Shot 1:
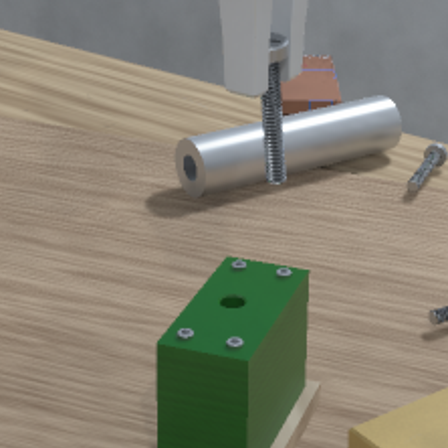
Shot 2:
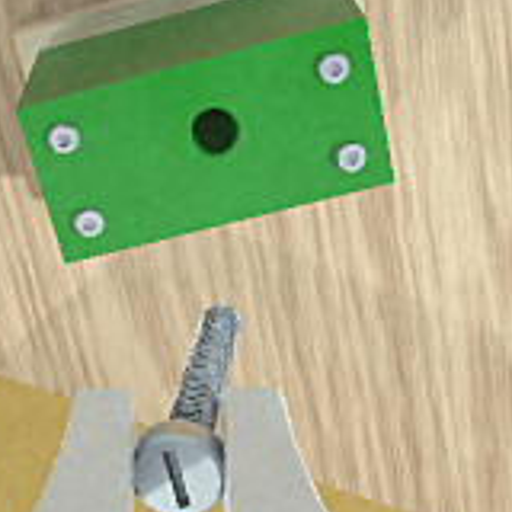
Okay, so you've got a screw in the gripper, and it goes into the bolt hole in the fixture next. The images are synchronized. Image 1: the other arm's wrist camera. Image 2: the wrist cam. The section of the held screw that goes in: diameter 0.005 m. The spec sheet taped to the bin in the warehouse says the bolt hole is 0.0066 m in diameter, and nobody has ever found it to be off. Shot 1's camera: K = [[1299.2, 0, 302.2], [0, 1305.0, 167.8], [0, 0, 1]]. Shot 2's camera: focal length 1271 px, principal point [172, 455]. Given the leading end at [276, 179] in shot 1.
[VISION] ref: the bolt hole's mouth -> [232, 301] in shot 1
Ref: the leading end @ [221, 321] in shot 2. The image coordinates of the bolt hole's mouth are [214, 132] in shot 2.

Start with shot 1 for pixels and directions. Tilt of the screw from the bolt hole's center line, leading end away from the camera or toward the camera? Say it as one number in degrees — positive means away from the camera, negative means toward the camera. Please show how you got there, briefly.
Leading end at [276, 179]
30 mm back along its center line: [269, 68]
If it were straight, that would be at [278, 61]
The difference has a component of 5.3 px toward the camera
At about 1.37 px/mm, that's 5.3 / 1.37 = 3.9 mm
Its rear end leans asin(3.9 / 30) = 7° that way, so its leading end points away from the camera
Answer: 7
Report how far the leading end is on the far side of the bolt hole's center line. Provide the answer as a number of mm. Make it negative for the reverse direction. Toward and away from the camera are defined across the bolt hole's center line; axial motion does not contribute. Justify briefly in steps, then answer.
Shot 1: leading end at [276, 179], bolt hole at [232, 301]
Shot 2: leading end at [221, 321], bolt hole at [214, 132]
Let g be the gap along the axis, d the offset away from shot 1's camera, and s the offset to the right in shot 1
s ≈ 10.4 mm
In shot 1 it looks 29.2 mm out along the axis: 0.88 g + 0.48 d - 0.01 s = 29.2
In shot 2 it looks -1.5 mm across the axis (right is positive): 0.89 d + 0.45 s = -1.5
Solving: g = 37.1 mm, d = -6.9 mm
Answer: -6.9
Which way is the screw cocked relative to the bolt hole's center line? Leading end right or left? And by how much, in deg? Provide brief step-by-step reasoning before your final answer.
Leading end at [276, 179]
30 mm back along its center line: [269, 68]
If it were straight, that would be at [278, 61]
The difference has a component of 9.9 px left
At about 4.3 px/mm, that's 9.9 / 4.3 = 2.3 mm
Its rear end leans asin(2.3 / 30) = 4° that way, so its leading end points right
Answer: Right, 4 degrees
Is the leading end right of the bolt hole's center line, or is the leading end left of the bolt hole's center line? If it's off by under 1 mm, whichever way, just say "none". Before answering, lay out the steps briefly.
Leading end at [276, 179], bolt hole at [232, 301]
Gap along the axis ≈ 37.2 mm
Pushed straight in, it lands at [273, 314]
Its miss has a component of 40.7 px right
Scale that way ≈ 3.91 px/mm
Offset = 40.7 / 3.91 = 10.4 mm
Answer: Right
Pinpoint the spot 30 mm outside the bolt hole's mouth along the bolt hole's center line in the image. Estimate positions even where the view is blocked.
[233, 194]
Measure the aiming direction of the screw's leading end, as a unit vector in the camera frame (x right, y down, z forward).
[0.04, 0.86, 0.51]
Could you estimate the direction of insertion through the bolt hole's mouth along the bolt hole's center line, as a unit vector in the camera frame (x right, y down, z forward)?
[-0.03, 0.92, 0.39]
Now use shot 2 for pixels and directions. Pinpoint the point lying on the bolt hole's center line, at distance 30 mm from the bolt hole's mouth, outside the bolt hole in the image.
[221, 202]
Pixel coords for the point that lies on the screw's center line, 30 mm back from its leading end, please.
[186, 443]
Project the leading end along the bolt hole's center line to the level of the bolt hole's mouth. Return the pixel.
[212, 217]
